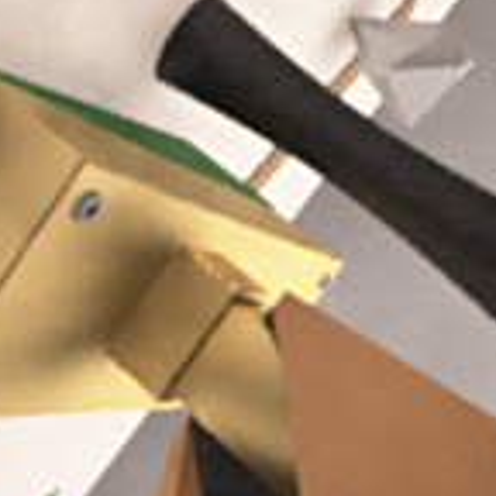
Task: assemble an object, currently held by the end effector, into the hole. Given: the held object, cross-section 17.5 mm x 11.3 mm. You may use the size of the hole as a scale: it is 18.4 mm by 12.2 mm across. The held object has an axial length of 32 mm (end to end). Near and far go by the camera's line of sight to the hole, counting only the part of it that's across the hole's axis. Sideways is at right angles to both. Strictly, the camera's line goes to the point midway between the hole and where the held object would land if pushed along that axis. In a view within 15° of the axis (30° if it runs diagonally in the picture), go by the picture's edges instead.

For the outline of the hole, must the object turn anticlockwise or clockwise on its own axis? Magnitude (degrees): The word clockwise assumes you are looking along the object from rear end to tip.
0 deg
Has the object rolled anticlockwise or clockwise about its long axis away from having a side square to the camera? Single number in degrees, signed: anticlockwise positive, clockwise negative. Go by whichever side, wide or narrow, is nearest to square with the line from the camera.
14
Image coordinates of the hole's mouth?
[216, 347]
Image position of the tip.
[216, 349]
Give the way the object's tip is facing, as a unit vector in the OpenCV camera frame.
[-0.68, -0.59, 0.45]
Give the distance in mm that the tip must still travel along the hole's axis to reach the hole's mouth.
0.2 mm
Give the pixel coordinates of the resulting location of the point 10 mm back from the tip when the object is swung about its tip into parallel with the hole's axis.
[263, 390]
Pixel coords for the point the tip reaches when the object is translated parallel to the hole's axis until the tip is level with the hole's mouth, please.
[216, 348]
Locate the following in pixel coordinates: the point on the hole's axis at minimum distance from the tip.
[217, 348]
